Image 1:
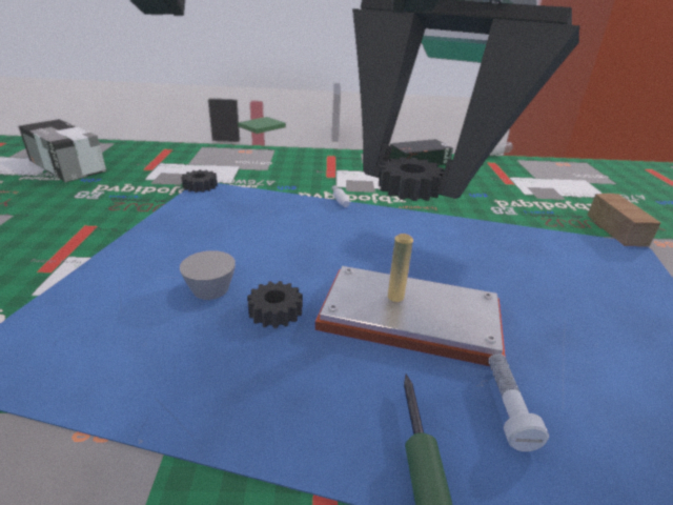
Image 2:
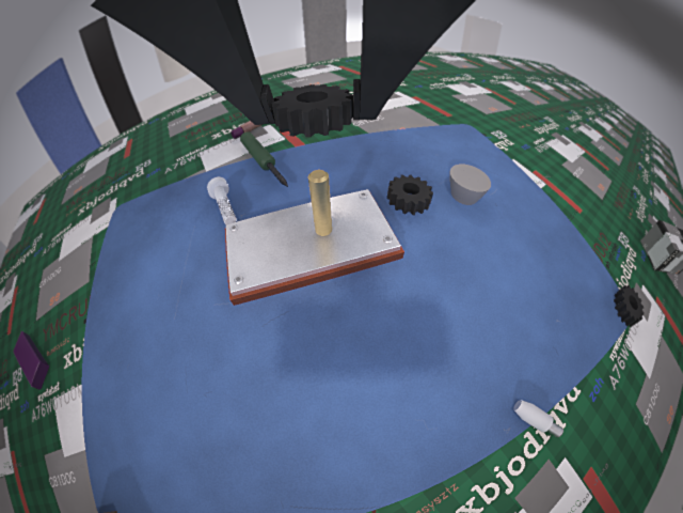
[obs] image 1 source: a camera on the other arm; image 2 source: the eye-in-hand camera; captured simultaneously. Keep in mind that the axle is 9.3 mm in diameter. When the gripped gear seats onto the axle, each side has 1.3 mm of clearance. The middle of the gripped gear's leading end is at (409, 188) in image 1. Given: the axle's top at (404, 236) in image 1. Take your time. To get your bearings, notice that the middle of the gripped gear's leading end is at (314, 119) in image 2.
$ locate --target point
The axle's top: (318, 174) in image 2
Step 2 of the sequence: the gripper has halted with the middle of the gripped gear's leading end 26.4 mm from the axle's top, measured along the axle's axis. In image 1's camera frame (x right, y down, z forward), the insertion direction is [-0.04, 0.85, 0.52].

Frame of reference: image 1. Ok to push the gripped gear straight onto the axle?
Not yet. Shift the gripped gear 1.1 mm farther from the camera. Then push it straight on.
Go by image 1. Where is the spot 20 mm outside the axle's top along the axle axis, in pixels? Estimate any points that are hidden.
(409, 200)
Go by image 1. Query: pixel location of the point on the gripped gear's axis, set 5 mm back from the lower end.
(411, 178)
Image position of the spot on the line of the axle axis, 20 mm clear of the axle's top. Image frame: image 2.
(314, 134)
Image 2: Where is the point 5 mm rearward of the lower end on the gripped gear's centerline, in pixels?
(313, 107)
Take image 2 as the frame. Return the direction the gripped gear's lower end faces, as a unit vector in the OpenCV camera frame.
[0.02, 0.58, 0.81]
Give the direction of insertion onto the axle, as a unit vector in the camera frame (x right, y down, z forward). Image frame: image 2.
[0.02, 0.58, 0.81]
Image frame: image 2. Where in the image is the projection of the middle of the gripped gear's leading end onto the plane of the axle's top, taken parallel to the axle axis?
(318, 172)
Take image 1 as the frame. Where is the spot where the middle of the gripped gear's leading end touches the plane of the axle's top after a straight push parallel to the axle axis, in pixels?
(402, 237)
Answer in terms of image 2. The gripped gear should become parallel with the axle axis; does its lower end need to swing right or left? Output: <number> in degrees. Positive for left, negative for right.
0
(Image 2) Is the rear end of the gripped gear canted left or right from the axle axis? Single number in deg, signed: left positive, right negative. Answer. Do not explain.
0
